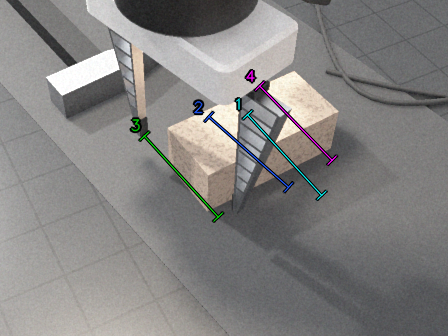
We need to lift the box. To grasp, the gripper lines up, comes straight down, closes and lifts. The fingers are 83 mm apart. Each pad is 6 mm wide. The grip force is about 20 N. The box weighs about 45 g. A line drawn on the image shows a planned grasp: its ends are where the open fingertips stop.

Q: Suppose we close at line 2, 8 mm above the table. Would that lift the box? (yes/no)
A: yes
